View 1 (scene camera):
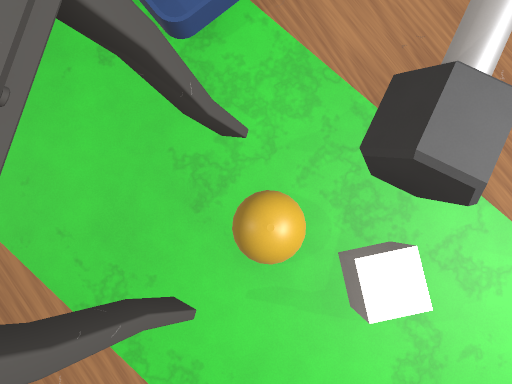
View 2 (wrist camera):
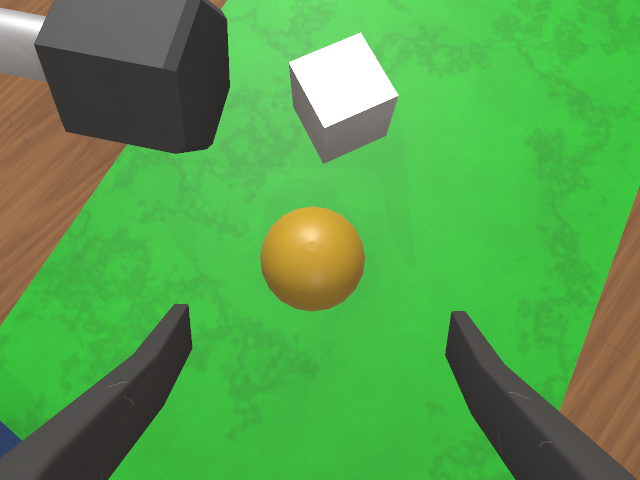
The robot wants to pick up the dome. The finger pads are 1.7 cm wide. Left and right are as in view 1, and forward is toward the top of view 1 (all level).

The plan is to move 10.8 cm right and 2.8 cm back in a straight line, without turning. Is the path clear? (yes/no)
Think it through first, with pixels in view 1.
Path of the gripper's tip: (209, 217) to (434, 276)
Height above the table: 3.1 cm to 3.1 cm
After 7.4 cm, a finger hits the dumbbell at (398, 166).
Answer: no
